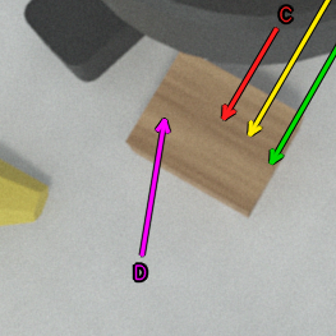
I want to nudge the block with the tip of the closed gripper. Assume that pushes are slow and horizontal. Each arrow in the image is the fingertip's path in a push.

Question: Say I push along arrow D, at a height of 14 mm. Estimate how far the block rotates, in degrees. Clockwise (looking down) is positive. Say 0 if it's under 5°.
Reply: 43
